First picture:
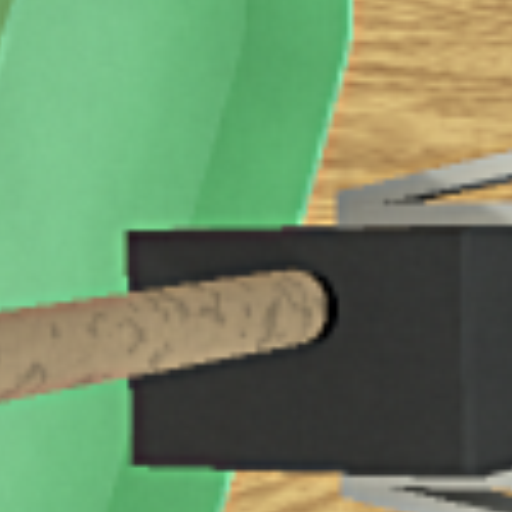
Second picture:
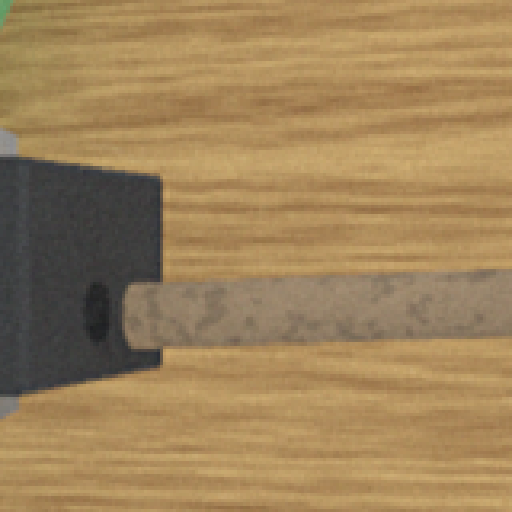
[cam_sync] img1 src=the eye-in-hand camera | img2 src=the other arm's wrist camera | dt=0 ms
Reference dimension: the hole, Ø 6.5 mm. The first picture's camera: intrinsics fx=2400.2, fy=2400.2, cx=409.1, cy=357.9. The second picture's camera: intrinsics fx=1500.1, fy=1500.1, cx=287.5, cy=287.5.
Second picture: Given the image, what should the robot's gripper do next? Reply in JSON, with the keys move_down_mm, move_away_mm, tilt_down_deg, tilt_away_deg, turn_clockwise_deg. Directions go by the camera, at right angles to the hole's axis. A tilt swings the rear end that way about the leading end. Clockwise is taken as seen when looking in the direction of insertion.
{"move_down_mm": -0.3, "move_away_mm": 1.4, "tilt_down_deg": 2, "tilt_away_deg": -1, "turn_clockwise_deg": 0}
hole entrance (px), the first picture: (304, 307)
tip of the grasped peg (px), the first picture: (293, 306)
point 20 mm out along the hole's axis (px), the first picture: (181, 318)
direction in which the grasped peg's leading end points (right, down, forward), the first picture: [0.45, -0.10, 0.88]
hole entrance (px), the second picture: (97, 312)
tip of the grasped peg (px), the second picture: (135, 316)
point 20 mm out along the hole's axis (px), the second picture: (295, 314)
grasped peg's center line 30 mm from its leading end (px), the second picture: (446, 305)
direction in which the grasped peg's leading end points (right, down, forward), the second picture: [-0.96, 0.04, 0.27]
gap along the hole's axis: 4 mm
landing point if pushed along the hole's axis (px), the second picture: (91, 315)
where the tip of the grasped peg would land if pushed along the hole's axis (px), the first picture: (319, 304)
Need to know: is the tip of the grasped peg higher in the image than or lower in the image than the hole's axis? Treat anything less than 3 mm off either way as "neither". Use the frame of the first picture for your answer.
neither
